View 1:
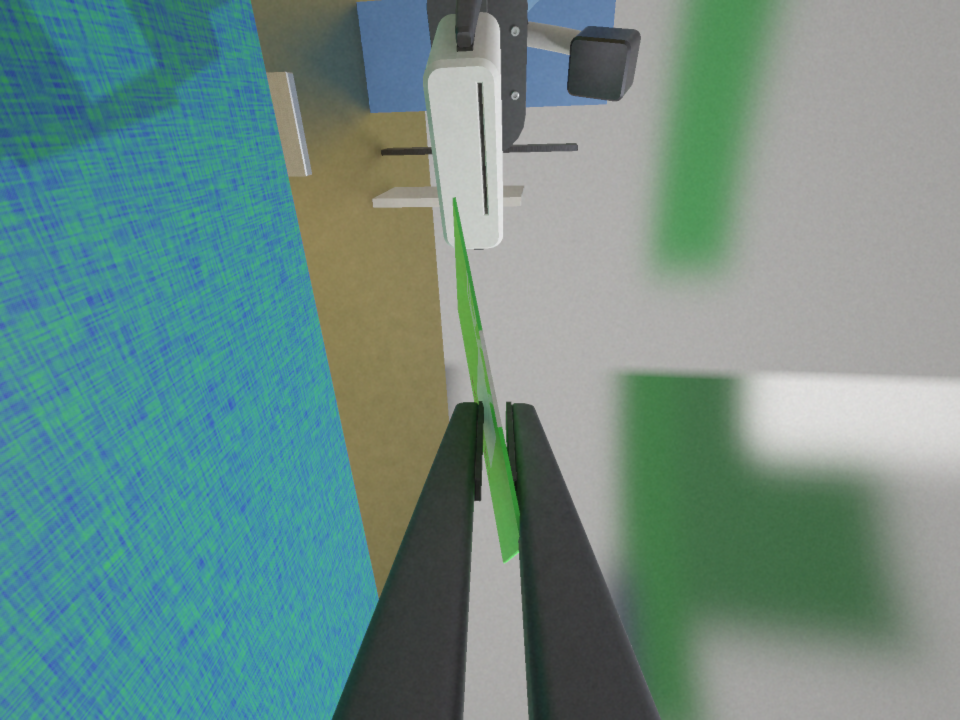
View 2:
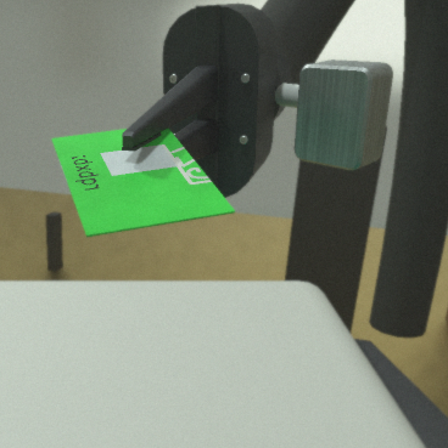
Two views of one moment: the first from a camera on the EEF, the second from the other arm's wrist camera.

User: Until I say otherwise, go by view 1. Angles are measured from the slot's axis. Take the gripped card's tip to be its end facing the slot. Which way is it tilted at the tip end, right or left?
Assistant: left
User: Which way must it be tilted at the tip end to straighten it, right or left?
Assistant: right
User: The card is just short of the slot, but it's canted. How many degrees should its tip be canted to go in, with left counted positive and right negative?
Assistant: -12°
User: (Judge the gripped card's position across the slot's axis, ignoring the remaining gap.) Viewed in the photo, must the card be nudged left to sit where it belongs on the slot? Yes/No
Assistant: No
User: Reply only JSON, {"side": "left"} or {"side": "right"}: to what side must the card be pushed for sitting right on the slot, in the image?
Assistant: {"side": "right"}
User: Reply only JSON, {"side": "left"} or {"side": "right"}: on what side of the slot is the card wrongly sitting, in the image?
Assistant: {"side": "left"}
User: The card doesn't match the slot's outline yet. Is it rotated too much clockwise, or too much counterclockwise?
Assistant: It's rotated too much clockwise.
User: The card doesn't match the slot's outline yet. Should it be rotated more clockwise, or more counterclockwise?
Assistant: It should be rotated more counterclockwise.
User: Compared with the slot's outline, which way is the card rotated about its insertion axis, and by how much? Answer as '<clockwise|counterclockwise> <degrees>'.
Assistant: clockwise 3
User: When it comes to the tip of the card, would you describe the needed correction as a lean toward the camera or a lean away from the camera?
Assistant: Away
